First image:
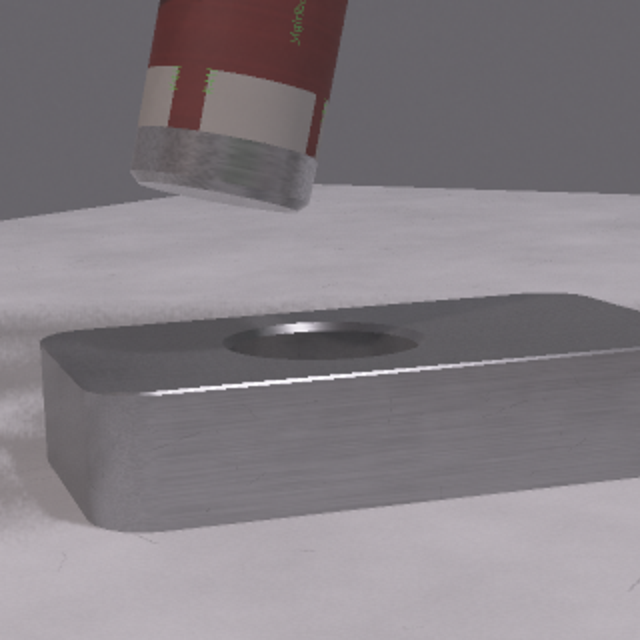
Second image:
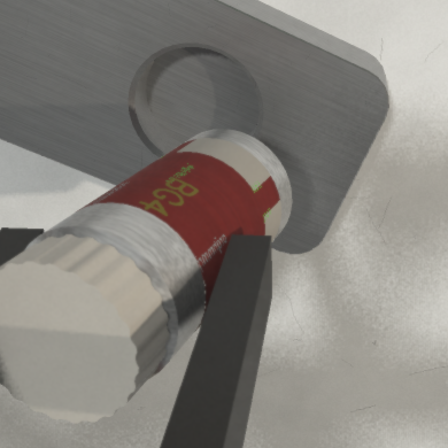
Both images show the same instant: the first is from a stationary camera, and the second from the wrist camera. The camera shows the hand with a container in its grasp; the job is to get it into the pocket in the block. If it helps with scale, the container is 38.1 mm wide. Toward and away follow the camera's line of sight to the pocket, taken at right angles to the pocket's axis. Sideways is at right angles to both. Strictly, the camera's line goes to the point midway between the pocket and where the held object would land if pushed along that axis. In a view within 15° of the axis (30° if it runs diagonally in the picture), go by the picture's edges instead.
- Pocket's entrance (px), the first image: [323, 339]
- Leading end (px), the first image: [217, 197]
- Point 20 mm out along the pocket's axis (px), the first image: [322, 245]
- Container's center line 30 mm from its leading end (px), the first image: [244, 53]
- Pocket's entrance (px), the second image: [196, 109]
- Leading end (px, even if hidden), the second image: [233, 188]
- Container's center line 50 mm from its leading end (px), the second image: [146, 264]
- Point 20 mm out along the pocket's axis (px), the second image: [183, 128]
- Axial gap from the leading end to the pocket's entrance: 3.07 cm
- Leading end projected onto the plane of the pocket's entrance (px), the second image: [247, 152]
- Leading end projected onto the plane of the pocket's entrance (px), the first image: [222, 342]
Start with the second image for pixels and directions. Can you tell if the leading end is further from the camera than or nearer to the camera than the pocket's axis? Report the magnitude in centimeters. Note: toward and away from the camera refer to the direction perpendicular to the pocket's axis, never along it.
Further, 0.57 cm
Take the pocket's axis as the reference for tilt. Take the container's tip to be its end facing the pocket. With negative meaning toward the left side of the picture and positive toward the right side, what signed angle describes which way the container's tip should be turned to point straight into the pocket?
-14°
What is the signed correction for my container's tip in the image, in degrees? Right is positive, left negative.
-14°
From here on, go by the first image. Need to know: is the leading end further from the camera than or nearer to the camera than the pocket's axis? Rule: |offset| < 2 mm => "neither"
neither
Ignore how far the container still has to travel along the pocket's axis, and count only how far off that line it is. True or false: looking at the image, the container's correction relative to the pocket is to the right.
True
